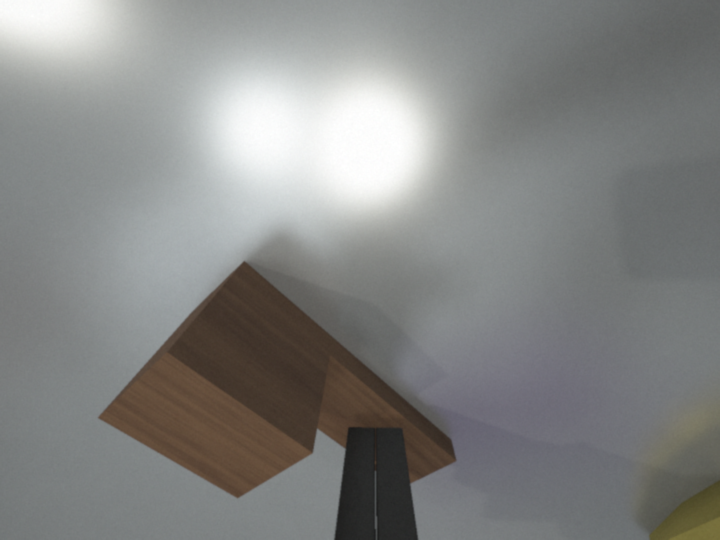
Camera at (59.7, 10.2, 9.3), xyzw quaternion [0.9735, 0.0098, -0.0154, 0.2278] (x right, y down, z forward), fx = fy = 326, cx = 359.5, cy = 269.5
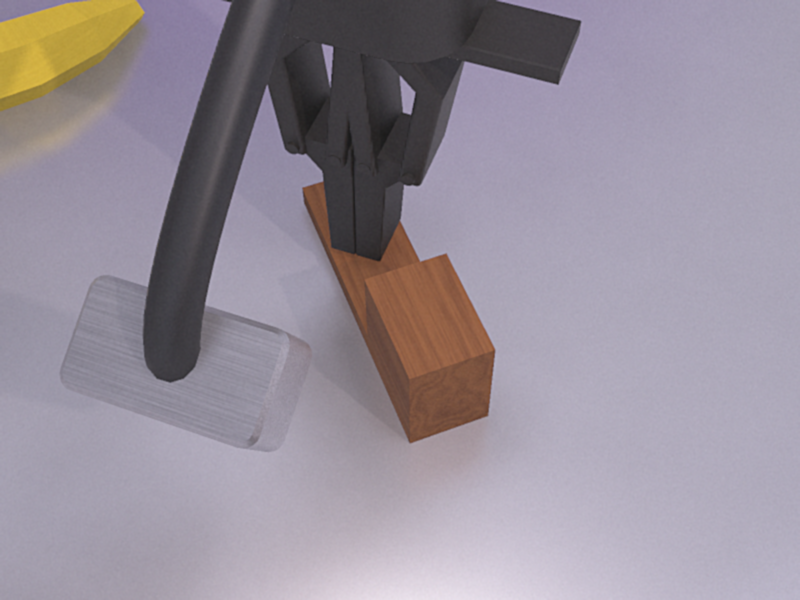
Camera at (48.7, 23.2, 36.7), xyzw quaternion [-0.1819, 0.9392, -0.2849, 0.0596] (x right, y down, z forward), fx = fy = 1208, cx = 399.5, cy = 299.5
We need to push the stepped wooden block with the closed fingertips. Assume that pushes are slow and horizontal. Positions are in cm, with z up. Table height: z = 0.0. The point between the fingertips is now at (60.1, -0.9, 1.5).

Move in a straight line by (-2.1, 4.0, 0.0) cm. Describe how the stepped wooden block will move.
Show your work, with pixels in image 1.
The push goes from (375, 446) to (313, 360).
In image 1, it goes mostly up.
The center of mass is at (284, 385). Projected to the push's height, it's at (286, 380).
The push's line passes right of the center of mass.
Pushing up, right of the center of mass, turns it counterclockwise.
Answer: It slides, and turns counterclockwise by about 5° (seen from above).

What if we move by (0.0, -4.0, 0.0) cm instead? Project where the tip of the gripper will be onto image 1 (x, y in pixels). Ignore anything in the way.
(372, 508)

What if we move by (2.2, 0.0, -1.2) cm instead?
(431, 421)

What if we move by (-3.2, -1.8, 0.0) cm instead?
(292, 473)

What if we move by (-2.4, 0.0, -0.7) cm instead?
(313, 427)
